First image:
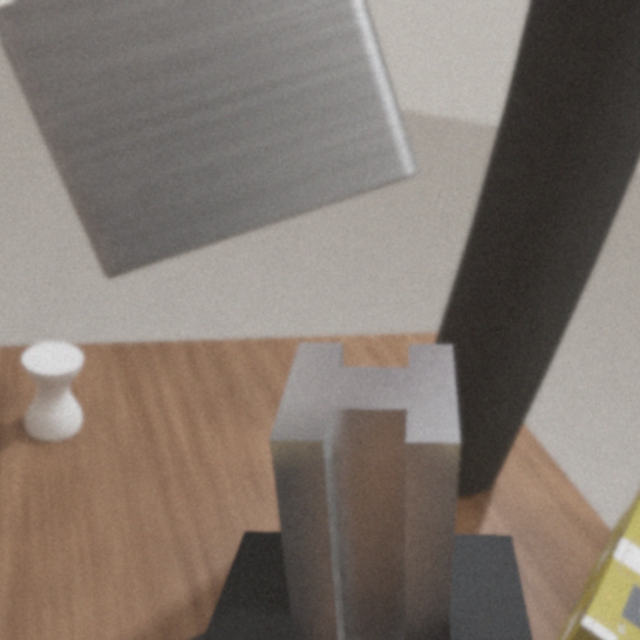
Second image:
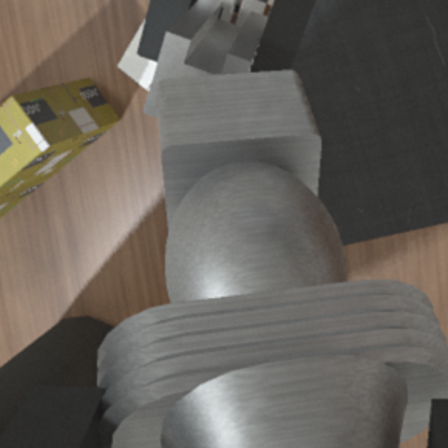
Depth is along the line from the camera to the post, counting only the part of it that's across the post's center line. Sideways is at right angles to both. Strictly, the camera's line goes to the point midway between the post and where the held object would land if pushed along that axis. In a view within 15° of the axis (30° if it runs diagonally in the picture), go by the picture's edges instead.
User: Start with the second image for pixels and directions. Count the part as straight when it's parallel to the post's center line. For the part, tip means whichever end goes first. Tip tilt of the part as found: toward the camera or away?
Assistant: As found, the tip is tilted 13° toward the camera.
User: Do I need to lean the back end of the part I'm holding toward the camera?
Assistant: Yes.
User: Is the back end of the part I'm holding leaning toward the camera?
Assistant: No.
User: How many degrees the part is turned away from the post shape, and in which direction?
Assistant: 19° counterclockwise
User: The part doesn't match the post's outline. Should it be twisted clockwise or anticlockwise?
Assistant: clockwise
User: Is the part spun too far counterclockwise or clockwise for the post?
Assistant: Counterclockwise
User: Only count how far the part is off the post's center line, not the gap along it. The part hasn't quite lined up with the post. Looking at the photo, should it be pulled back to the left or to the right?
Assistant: It should be pulled back to the left.
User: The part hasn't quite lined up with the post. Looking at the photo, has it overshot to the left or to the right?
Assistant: It has overshot to the right.
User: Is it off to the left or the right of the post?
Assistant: right
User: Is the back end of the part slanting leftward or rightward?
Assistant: It slants rightward.
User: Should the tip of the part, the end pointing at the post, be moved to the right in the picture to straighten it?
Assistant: Yes
